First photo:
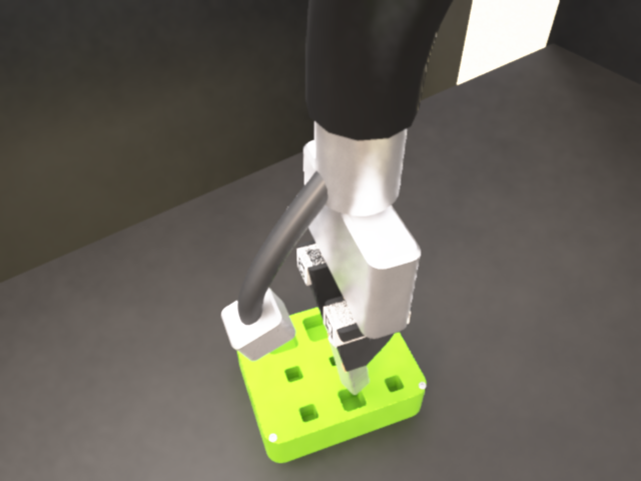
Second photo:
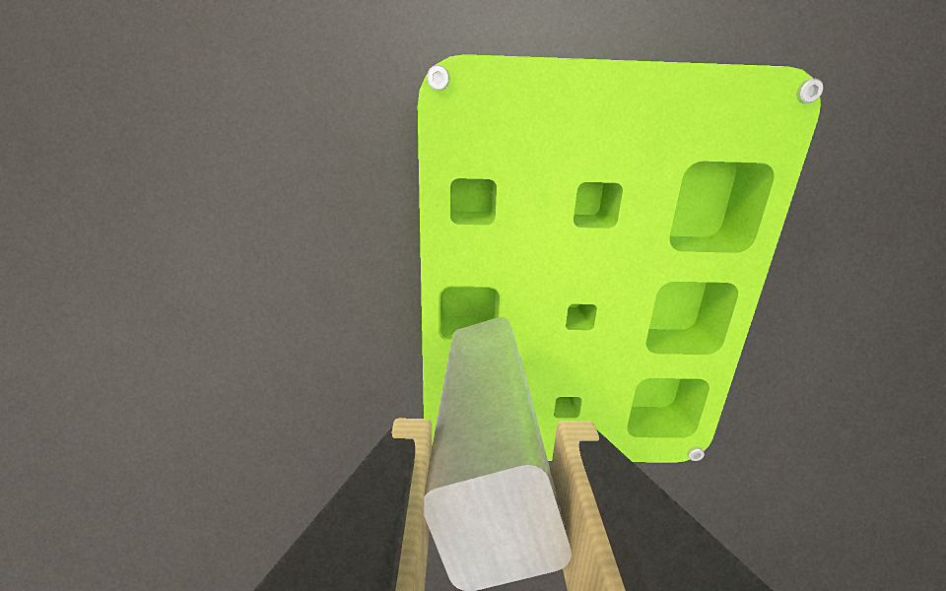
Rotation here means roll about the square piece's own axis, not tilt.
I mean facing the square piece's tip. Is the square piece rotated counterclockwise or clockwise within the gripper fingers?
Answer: clockwise

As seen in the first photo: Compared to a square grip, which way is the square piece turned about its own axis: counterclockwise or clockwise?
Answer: counterclockwise

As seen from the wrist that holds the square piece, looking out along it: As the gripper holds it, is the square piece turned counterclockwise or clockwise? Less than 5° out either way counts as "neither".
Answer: counterclockwise

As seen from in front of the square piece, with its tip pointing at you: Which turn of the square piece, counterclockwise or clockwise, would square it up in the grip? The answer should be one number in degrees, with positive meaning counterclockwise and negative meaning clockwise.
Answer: +19
